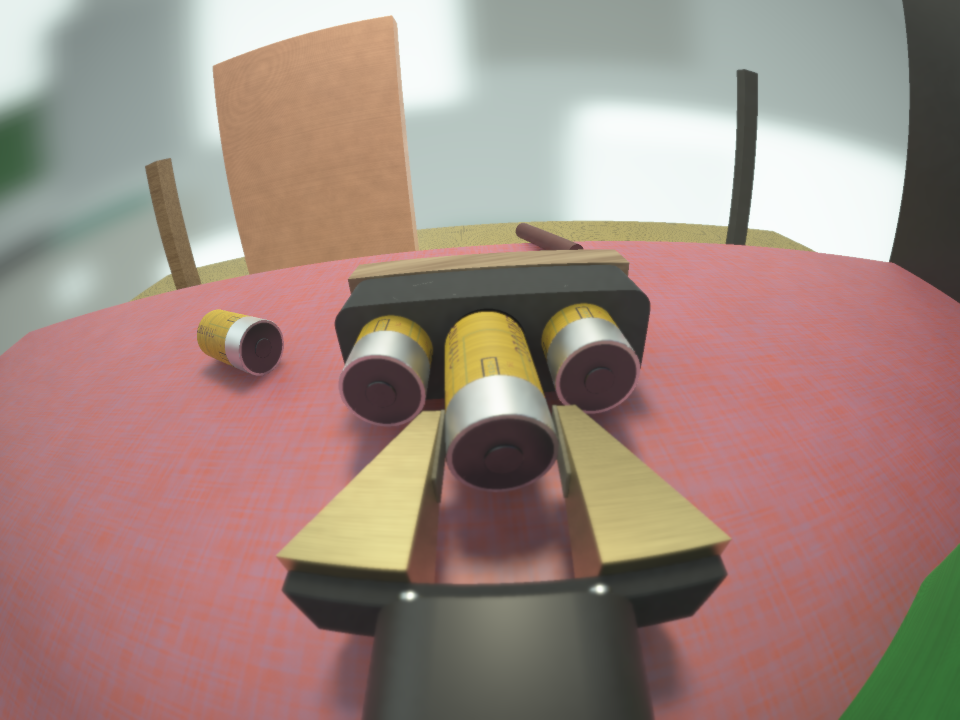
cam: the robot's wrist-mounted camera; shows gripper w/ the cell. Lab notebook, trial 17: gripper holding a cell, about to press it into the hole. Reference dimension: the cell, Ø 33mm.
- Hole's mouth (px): (487, 345)
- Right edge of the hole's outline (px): (526, 342)
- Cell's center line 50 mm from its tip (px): (499, 431)
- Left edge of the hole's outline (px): (447, 348)
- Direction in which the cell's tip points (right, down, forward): [-0.07, -0.55, 0.83]
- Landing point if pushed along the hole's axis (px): (485, 342)
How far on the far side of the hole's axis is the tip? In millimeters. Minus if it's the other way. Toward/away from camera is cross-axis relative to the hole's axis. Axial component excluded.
-1.2
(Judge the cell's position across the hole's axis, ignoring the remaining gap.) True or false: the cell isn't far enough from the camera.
True
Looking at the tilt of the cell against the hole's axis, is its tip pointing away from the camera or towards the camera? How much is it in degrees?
Towards, 1°
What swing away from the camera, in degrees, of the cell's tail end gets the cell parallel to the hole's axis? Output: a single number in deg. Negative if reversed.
-1
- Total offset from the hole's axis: 1.4 mm
